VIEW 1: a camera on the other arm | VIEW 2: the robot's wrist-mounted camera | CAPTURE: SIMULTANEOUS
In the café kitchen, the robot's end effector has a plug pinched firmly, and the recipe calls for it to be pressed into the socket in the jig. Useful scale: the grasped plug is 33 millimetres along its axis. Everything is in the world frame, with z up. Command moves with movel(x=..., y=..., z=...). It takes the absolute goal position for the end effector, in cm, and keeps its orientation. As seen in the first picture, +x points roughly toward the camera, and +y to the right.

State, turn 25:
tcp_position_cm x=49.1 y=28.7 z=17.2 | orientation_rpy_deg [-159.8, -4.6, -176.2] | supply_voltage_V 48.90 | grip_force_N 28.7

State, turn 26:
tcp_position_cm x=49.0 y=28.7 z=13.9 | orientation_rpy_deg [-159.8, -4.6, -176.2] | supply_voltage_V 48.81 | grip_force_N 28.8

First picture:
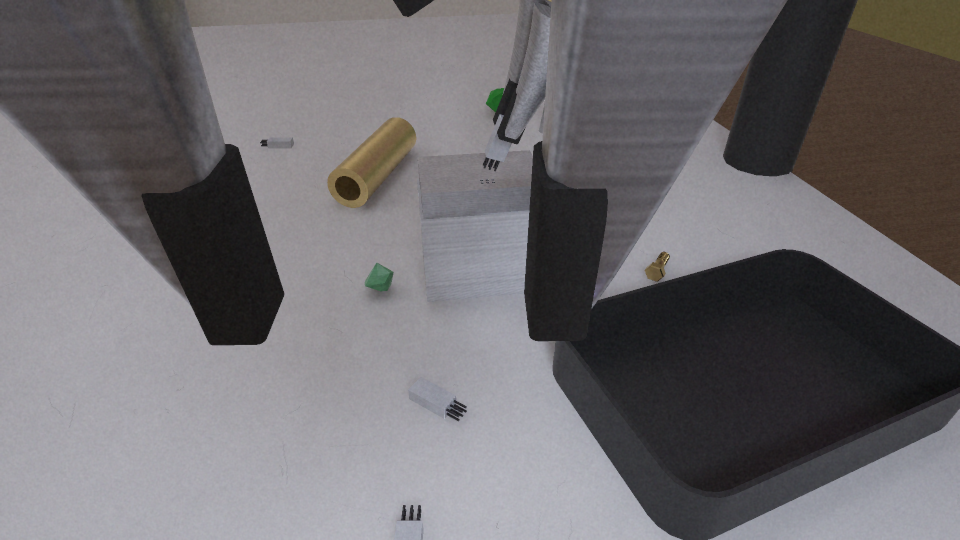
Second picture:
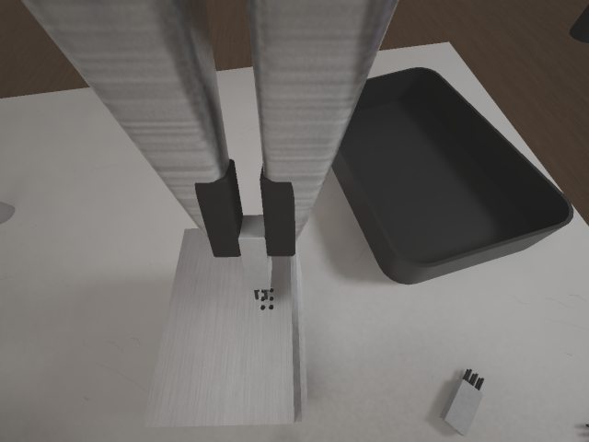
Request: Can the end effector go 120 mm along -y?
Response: movel(x=49.0, y=16.7, z=13.9)
